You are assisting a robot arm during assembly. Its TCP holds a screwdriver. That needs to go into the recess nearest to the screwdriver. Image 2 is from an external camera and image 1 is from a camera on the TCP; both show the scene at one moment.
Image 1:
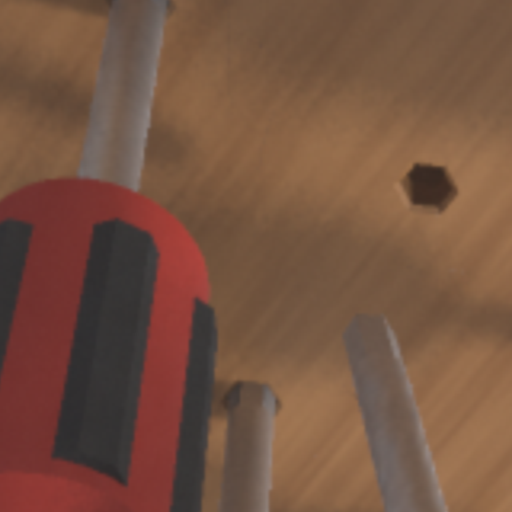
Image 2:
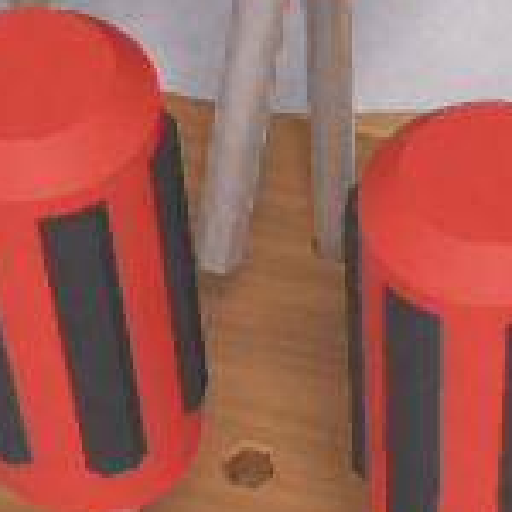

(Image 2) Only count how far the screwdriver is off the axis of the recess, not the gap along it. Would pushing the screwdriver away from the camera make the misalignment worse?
Yes

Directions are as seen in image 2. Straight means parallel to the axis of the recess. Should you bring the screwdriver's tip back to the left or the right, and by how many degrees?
The right, 9.5°

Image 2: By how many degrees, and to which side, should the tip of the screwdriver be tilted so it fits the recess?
9.5° to the right

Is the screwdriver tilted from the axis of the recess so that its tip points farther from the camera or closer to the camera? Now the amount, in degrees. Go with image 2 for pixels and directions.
5.1 degrees farther

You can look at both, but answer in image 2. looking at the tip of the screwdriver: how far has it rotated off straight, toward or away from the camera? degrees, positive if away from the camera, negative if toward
+5.1°

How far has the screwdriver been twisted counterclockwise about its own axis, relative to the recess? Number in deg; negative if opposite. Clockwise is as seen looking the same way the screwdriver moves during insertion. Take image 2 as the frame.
2.3
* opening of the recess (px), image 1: [426, 188]
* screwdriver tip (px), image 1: [368, 334]
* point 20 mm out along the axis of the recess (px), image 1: [428, 284]
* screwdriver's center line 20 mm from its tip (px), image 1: [392, 423]
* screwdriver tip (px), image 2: [217, 257]
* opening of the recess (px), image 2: [249, 464]
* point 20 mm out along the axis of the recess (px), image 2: [238, 358]
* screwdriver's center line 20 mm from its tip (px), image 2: [238, 138]
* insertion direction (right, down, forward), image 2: [0.01, 0.52, 0.85]
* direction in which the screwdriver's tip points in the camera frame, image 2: [-0.17, 0.46, 0.87]
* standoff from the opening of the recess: 30.0 mm
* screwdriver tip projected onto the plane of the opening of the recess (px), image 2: [235, 423]
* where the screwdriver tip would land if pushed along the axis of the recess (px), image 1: [370, 184]

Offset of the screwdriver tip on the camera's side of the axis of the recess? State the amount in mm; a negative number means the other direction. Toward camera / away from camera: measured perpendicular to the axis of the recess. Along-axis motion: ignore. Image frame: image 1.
0.1
